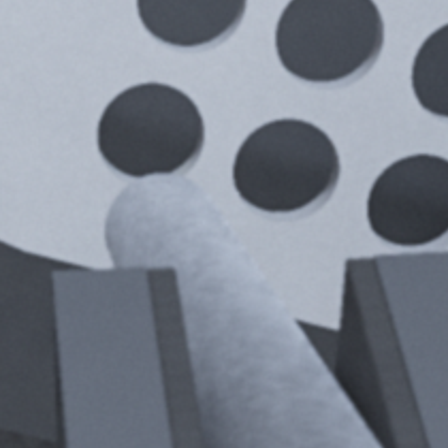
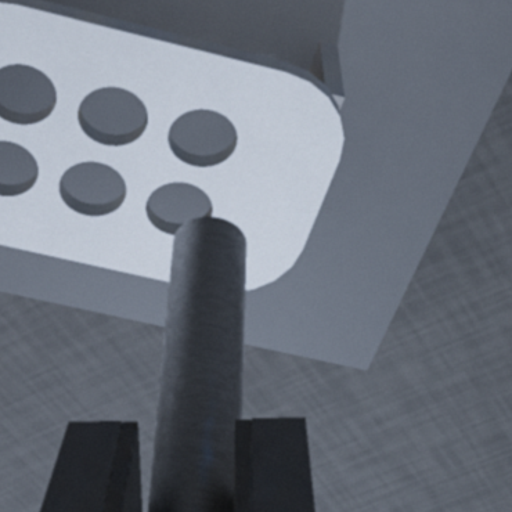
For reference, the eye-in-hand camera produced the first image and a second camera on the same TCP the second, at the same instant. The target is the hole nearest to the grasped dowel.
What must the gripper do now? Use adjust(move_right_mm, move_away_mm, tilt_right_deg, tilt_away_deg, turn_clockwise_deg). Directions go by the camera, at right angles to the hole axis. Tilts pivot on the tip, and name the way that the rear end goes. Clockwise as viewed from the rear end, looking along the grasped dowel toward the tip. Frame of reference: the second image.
adjust(-1.5, 1.3, 1, -4, 0)
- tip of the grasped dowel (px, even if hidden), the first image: (160, 227)
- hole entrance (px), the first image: (150, 135)
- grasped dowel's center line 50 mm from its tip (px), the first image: (263, 421)
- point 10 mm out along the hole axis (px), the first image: (160, 162)
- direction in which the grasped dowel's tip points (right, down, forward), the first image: [-0.06, -0.22, 0.97]
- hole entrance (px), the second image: (202, 138)
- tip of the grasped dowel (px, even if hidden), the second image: (210, 238)
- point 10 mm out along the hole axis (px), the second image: (201, 177)
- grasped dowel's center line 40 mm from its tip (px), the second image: (195, 483)
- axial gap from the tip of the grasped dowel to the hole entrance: 25.9 mm
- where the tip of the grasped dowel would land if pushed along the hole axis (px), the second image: (212, 131)
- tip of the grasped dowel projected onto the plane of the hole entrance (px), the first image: (134, 148)
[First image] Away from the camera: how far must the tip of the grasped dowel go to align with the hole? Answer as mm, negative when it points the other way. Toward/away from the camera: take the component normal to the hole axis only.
-0.7
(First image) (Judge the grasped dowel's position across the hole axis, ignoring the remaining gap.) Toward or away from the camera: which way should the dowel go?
Toward the camera
